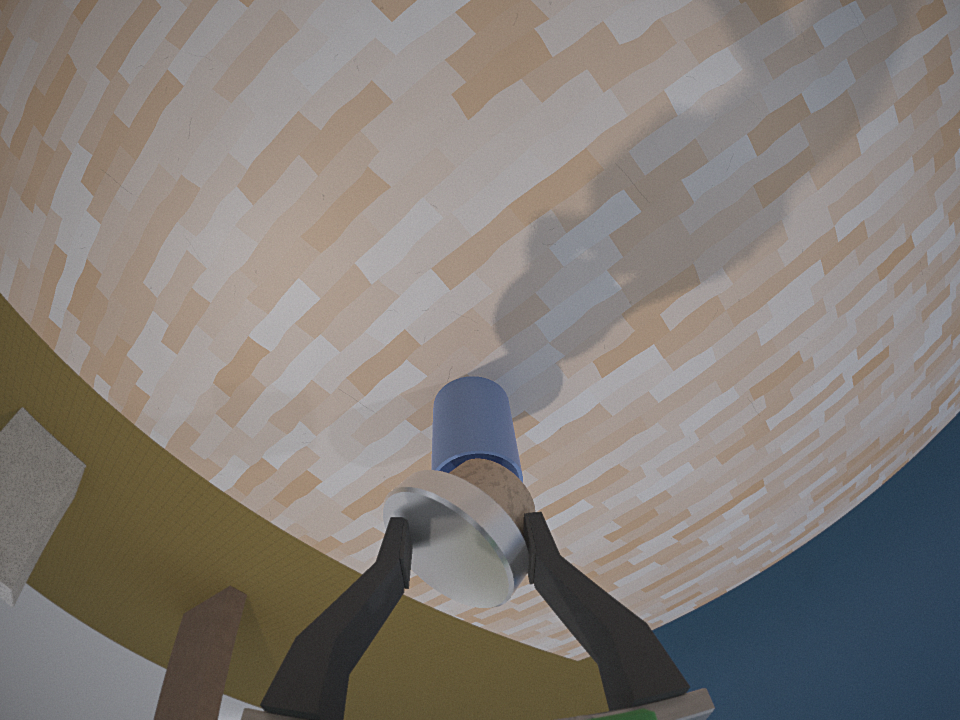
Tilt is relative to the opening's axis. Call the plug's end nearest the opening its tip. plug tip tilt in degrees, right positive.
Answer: 36

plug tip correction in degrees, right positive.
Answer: -36

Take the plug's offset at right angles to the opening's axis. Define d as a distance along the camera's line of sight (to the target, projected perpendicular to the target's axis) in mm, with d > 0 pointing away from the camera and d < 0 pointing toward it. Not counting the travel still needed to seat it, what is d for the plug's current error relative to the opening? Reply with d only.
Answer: -20.4

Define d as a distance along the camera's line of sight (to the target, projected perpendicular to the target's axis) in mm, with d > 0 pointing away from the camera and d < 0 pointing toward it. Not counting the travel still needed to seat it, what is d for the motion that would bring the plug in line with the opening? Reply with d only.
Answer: 20.4

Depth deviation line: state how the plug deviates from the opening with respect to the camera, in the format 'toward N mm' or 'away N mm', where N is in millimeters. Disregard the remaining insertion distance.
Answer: toward 20.4 mm

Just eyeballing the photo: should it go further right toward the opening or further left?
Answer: It should go further left.

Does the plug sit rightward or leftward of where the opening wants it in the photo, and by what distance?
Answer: Rightward, 5.3 mm

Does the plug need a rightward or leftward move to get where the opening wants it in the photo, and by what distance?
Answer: Leftward, 5.3 mm

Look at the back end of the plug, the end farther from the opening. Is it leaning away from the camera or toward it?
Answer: Toward it
